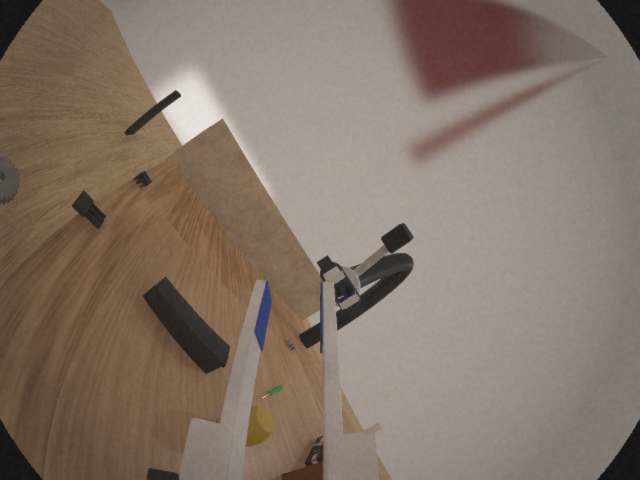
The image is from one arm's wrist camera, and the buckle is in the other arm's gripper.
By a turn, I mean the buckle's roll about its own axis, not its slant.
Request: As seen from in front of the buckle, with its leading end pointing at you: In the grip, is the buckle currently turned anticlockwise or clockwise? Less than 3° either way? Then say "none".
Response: Clockwise
